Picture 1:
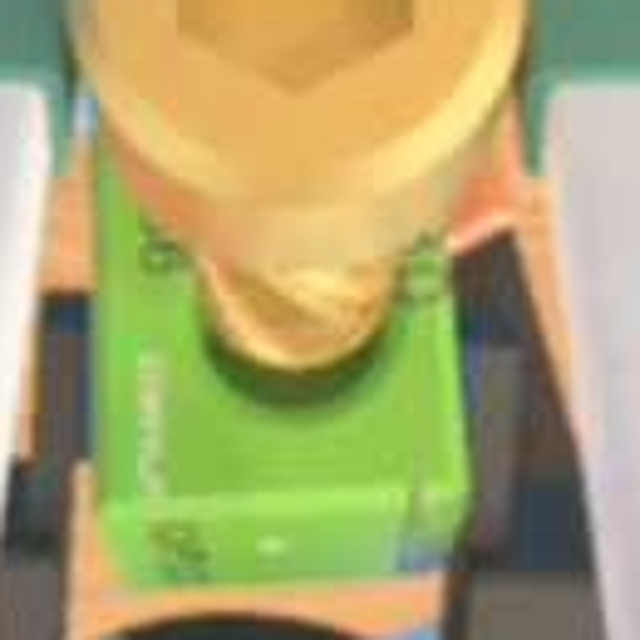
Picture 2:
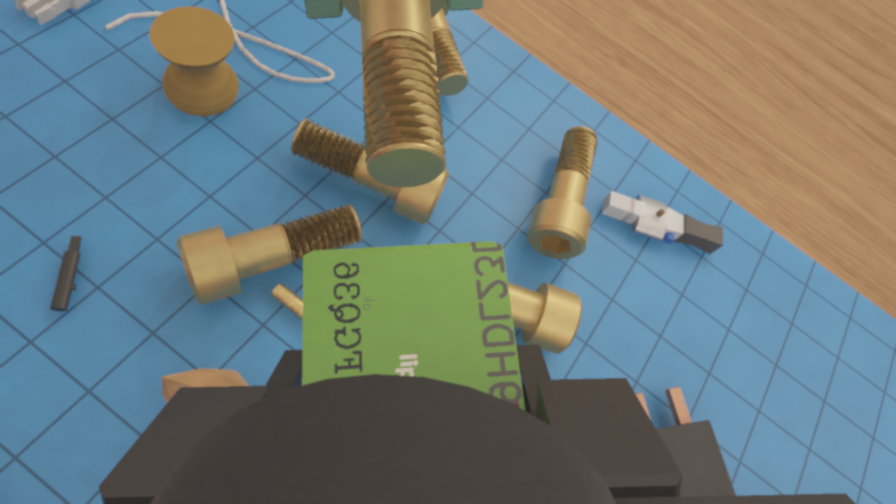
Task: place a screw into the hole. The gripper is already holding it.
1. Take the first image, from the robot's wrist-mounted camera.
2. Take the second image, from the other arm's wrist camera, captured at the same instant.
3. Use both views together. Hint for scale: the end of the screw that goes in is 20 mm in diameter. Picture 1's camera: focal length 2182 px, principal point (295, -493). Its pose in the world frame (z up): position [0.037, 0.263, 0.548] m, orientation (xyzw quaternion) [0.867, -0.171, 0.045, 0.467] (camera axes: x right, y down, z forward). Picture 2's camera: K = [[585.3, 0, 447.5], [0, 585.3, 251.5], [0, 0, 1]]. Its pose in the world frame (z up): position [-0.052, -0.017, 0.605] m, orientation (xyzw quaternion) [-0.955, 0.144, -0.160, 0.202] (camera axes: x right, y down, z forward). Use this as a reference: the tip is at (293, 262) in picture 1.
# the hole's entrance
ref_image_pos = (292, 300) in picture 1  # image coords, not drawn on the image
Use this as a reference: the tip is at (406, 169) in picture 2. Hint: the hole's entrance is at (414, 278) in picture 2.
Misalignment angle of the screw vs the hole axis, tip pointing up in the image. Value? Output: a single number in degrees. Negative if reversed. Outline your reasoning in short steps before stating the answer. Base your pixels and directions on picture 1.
Tip at (293, 262)
50 mm back along its center line: (294, 95)
If it were straight, that would be at (295, 98)
The difference has a component of 3.1 px up in the image
At about 12.82 px/mm, that's 3.1 / 12.82 = 0.2 mm
Its rear end leans asin(0.2 / 50) = 0° that way
Final answer: 0

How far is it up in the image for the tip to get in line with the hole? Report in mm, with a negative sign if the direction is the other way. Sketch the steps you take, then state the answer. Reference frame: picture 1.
Tip at (293, 262), hole at (292, 300)
Gap along the axis ≈ 27.3 mm
Pushed straight in, it lands at (293, 327)
Its miss has a component of 26.8 px down in the image
Scale that way ≈ 9.72 px/mm
Offset = 26.8 / 9.72 = 2.8 mm
Final answer: 2.8
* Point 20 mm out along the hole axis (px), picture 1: (292, 252)
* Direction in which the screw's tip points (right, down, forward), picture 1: [0.00, 0.55, 0.84]
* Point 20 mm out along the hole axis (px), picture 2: (408, 201)
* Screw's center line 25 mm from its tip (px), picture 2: (400, 86)
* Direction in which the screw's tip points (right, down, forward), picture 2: [0.09, 0.92, -0.39]
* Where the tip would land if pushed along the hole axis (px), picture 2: (414, 274)
